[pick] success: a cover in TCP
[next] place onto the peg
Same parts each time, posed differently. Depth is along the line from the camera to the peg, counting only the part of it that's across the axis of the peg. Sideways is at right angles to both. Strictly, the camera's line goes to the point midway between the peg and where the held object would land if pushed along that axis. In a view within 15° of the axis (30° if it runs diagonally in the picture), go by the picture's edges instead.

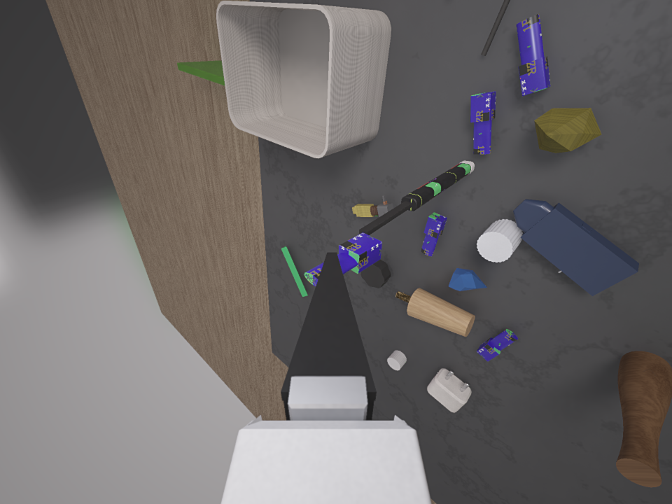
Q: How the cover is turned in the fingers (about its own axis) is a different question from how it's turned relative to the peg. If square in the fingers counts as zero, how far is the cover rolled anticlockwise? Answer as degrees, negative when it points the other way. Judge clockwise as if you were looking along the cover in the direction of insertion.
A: 0
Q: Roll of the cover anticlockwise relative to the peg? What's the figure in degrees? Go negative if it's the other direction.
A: -5
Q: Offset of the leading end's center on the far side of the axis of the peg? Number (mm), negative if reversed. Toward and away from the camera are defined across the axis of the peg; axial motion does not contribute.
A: -1
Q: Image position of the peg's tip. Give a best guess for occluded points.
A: (363, 233)
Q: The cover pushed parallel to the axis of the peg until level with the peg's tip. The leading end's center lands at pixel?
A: (372, 245)

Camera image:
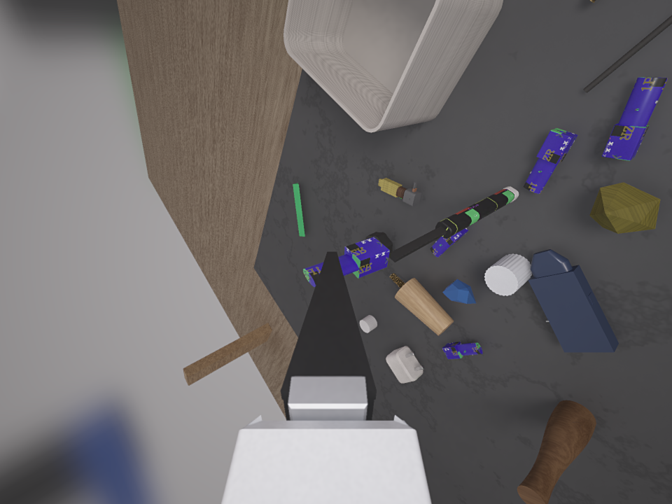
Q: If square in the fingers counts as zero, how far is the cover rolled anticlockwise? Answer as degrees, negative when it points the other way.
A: -4
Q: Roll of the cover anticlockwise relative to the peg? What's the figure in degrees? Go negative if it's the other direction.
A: 13
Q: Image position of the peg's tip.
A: (392, 257)
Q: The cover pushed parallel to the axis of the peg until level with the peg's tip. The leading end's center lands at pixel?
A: (389, 247)

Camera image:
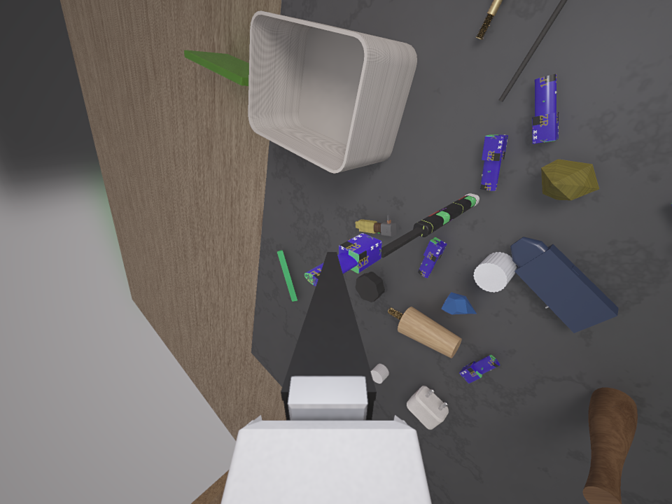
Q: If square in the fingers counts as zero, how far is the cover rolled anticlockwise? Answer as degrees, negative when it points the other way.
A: 3
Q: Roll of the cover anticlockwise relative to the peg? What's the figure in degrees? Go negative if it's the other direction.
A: 3
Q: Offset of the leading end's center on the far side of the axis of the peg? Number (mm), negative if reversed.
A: -7
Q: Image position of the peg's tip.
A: (380, 254)
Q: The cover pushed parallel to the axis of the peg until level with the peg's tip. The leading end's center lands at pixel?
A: (382, 239)

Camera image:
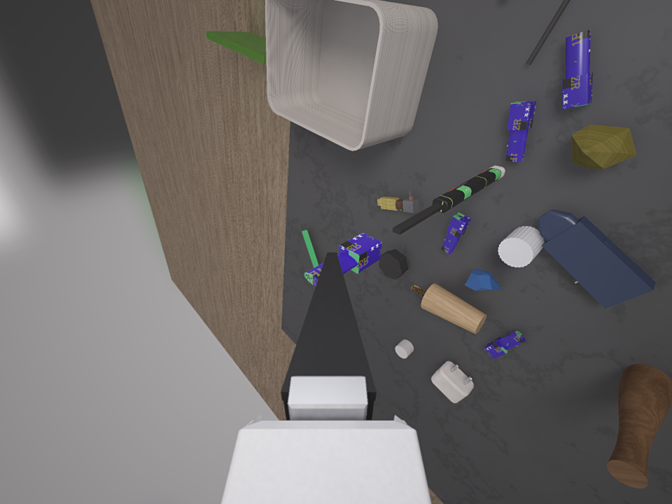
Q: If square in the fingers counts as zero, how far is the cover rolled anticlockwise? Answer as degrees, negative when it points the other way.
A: 0
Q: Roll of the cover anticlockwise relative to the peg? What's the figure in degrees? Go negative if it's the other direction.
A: 0
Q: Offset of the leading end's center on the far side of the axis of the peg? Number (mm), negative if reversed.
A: 0
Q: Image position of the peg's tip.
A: (396, 231)
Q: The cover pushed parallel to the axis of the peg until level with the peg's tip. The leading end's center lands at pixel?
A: (396, 231)

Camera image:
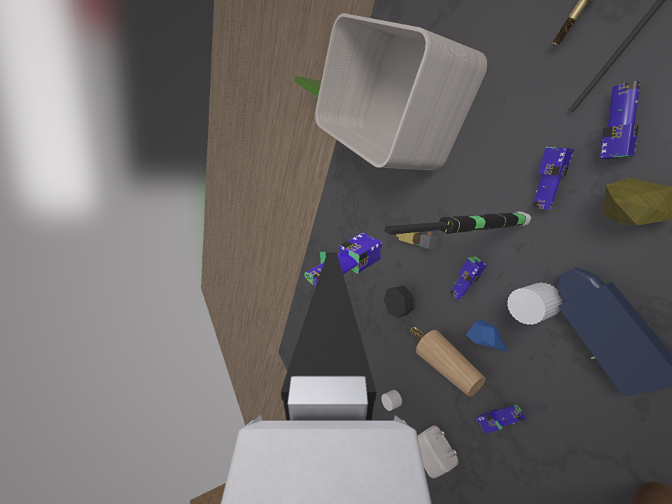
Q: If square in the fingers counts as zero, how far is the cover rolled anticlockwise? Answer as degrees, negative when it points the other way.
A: 0
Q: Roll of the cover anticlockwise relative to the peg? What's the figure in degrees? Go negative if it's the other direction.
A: 0
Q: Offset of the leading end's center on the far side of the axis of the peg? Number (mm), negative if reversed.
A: 3
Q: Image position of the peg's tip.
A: (387, 230)
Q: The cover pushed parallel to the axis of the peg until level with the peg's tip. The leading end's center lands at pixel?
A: (384, 244)

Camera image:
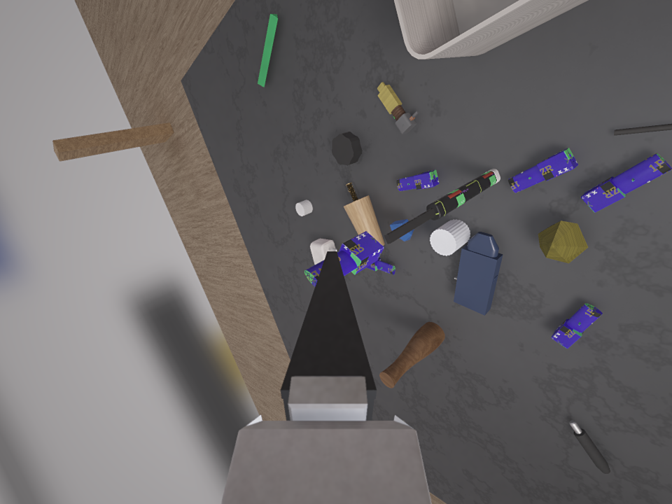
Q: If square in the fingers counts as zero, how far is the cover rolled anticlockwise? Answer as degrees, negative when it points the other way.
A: -20
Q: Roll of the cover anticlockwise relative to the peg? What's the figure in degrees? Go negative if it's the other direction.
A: 35
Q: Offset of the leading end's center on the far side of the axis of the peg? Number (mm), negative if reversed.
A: -1
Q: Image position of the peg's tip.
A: (387, 239)
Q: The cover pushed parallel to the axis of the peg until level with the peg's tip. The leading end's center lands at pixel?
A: (387, 236)

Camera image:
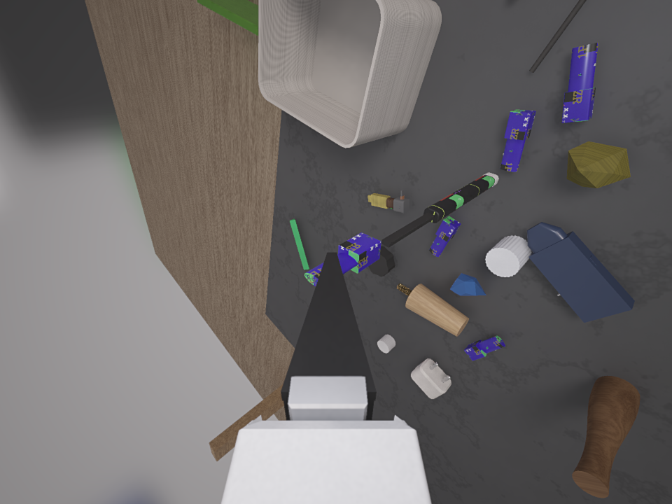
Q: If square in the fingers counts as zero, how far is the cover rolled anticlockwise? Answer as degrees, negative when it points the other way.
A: 0
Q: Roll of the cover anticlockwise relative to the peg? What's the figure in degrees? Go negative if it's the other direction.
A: 5
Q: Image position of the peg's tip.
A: (385, 243)
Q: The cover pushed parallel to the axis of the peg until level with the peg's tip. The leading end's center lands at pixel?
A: (383, 237)

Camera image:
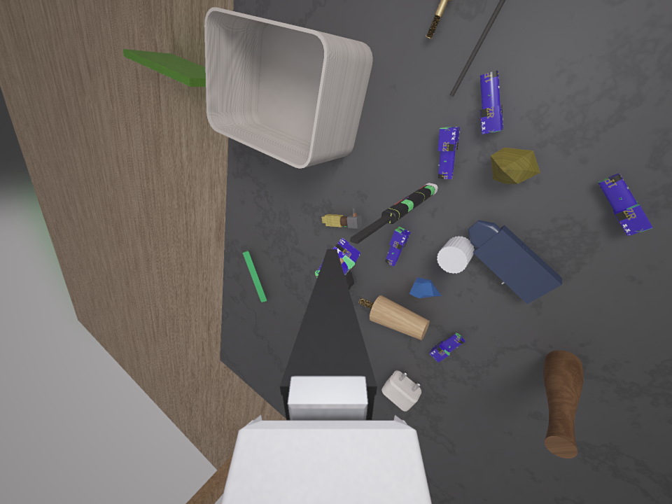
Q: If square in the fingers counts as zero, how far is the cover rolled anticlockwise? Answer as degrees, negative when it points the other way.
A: -34
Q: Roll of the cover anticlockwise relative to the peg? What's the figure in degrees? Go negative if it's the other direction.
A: -30
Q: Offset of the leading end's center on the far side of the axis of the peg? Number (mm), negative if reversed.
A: 0
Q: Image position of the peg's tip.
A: (354, 240)
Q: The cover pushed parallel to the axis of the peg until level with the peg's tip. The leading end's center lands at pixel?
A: (357, 244)
